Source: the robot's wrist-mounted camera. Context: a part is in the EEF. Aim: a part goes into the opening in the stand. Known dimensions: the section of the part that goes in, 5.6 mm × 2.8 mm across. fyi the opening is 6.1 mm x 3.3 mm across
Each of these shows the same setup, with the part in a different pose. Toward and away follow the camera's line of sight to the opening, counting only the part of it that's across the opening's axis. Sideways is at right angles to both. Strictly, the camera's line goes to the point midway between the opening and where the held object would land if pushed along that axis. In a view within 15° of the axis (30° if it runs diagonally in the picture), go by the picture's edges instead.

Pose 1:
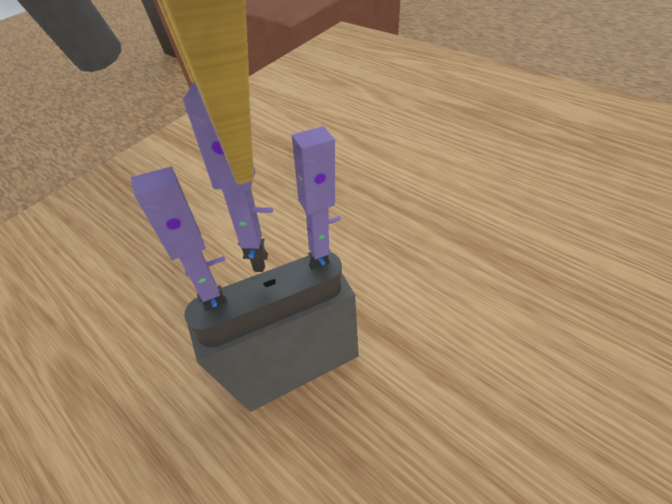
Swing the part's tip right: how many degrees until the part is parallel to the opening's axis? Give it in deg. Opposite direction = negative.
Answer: 0

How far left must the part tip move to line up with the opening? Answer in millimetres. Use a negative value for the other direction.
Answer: -3.0

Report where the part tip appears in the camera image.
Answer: (259, 270)

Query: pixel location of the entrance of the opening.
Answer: (269, 283)

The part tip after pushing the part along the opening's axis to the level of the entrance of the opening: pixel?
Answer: (263, 285)

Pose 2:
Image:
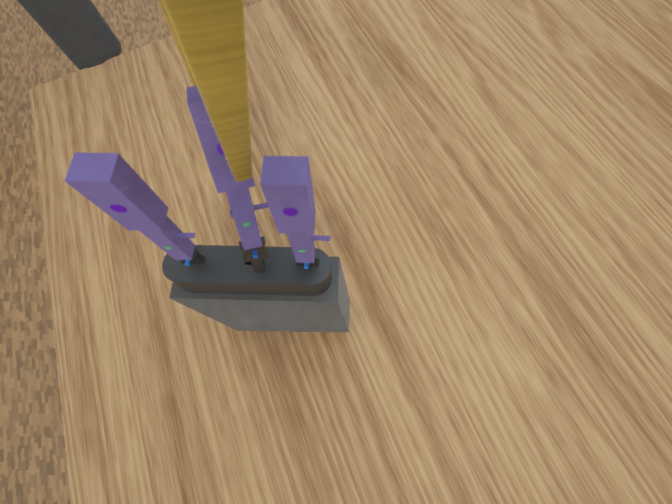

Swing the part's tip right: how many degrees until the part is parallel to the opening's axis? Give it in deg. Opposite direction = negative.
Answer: 1

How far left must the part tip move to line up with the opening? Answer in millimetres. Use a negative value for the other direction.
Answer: 4.9

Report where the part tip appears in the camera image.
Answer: (260, 270)

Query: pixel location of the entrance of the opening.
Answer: (250, 261)

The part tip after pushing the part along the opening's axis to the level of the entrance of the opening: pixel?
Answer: (260, 271)

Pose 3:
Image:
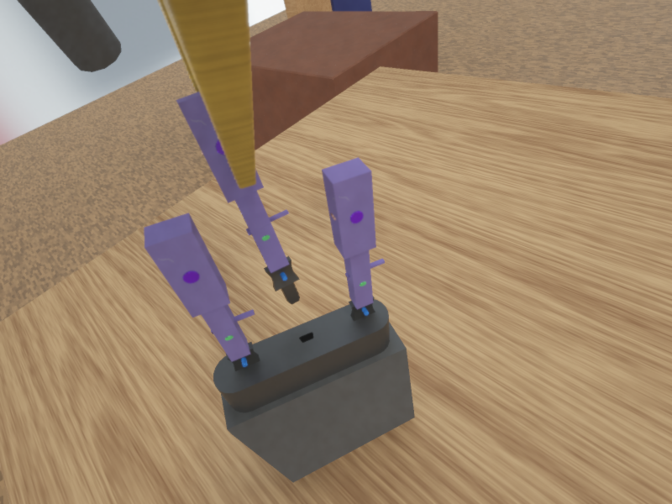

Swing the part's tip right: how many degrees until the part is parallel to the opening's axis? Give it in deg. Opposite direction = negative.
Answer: -5

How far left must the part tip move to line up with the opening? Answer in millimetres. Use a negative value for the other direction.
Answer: -0.1

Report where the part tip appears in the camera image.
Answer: (294, 301)

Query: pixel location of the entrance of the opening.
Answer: (306, 337)

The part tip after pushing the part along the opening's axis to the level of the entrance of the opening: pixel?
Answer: (301, 322)

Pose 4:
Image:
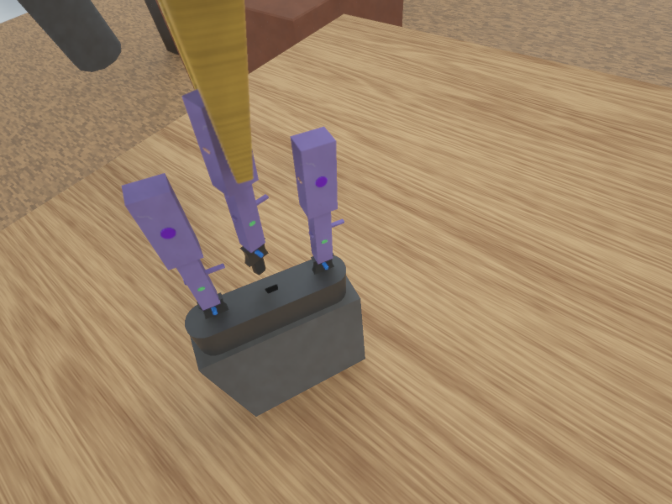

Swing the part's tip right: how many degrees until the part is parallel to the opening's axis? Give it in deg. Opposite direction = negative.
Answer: 1

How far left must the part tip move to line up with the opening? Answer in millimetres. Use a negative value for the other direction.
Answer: -2.5

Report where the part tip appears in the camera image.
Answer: (260, 271)

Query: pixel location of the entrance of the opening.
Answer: (271, 289)

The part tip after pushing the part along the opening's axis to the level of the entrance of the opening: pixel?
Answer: (264, 283)

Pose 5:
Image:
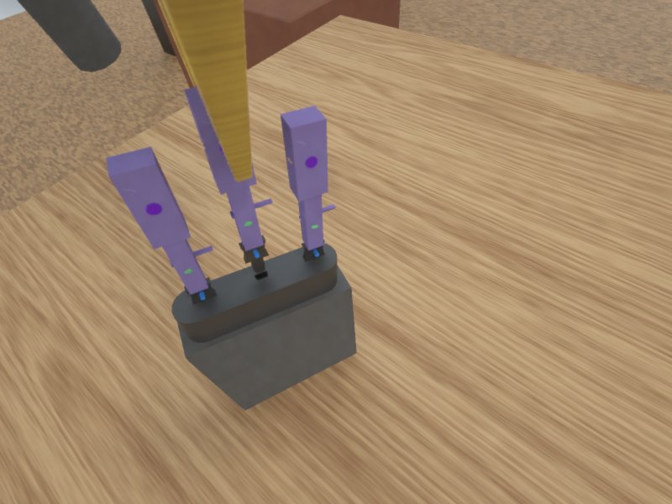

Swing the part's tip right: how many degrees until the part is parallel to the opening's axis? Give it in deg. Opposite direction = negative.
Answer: 0

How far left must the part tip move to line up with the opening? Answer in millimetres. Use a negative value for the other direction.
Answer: 0.0

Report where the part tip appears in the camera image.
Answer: (260, 270)

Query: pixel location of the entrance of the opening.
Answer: (261, 275)

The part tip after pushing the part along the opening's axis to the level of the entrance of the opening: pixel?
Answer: (261, 275)
